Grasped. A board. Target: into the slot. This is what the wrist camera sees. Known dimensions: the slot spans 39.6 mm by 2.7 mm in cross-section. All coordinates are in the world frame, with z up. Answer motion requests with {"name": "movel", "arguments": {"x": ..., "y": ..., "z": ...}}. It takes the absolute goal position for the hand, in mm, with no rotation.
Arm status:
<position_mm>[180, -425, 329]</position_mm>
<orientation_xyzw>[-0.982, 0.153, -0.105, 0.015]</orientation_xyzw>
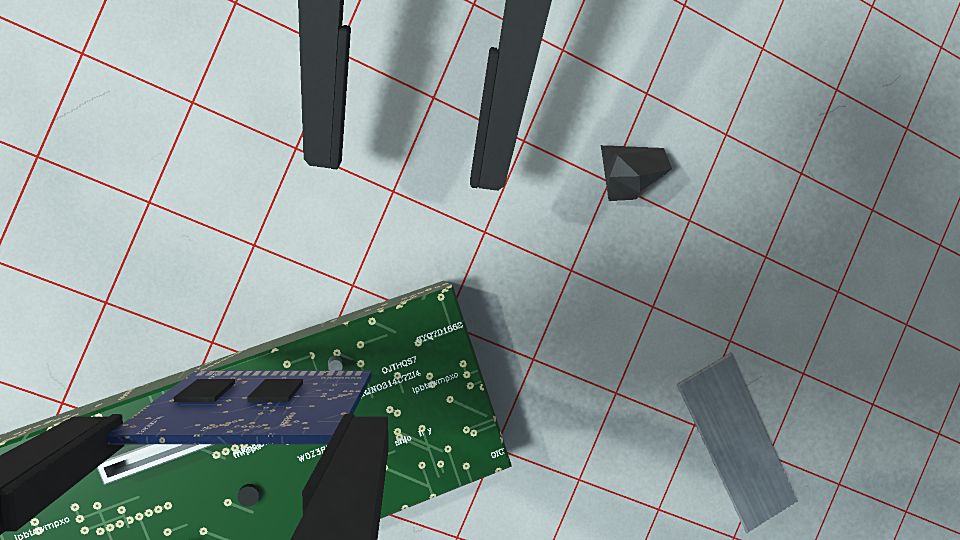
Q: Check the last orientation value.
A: [-0.982, 0.153, -0.105, 0.015]

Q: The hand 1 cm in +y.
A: {"name": "movel", "arguments": {"x": 180, "y": -415, "z": 329}}
